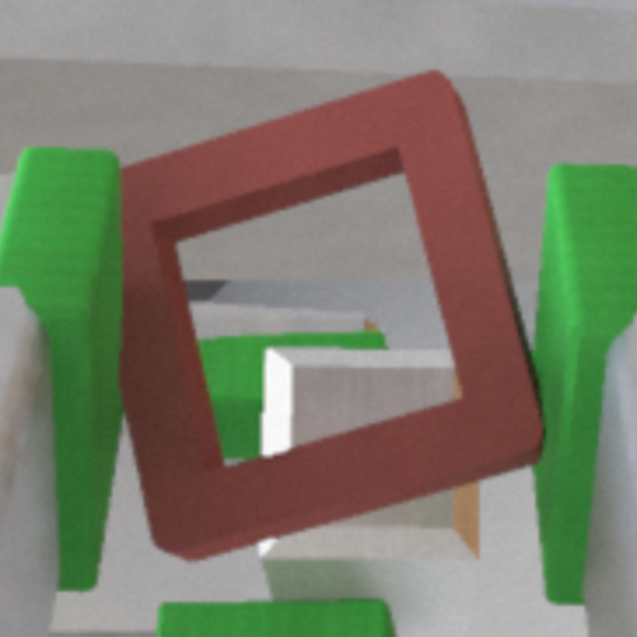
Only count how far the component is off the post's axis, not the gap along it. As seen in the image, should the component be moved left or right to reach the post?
Right

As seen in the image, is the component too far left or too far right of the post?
Too far left

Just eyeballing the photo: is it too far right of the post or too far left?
It's too far left.

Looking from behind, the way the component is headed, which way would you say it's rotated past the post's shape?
Counterclockwise.

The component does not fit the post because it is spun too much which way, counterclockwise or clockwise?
counterclockwise

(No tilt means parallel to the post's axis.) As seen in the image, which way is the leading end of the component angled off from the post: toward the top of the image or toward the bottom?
top

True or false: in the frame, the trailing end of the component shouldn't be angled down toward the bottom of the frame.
True

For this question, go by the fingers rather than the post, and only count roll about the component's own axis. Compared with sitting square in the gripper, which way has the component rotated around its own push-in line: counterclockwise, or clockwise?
It has rotated counterclockwise, by 15 degrees.

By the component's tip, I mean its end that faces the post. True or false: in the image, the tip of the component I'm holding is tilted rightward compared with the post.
True

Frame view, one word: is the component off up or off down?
up

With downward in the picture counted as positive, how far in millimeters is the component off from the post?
-1.3 mm
